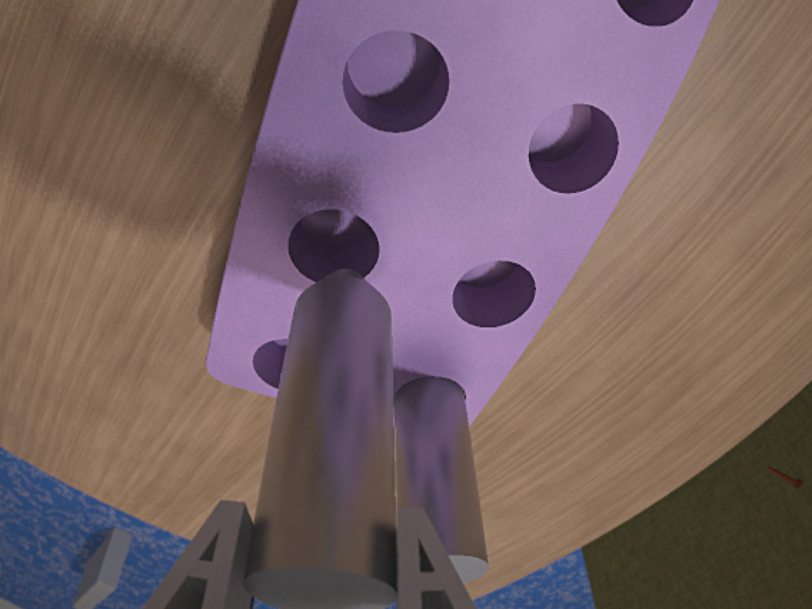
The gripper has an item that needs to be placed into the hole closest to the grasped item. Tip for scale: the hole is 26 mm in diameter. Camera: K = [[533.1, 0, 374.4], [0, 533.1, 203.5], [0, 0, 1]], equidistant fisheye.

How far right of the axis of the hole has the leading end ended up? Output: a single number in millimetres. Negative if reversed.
4.4
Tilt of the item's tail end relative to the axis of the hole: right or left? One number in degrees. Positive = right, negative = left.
0
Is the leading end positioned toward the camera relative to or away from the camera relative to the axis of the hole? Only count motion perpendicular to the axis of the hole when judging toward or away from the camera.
away
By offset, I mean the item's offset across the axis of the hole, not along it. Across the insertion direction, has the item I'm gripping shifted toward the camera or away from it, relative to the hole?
It has shifted away from the camera.
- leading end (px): (345, 282)
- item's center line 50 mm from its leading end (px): (333, 425)
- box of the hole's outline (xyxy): [288, 209, 379, 286]
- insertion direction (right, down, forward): [0.01, -0.48, 0.88]
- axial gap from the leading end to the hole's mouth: 6.2 mm
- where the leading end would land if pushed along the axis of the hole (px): (346, 269)
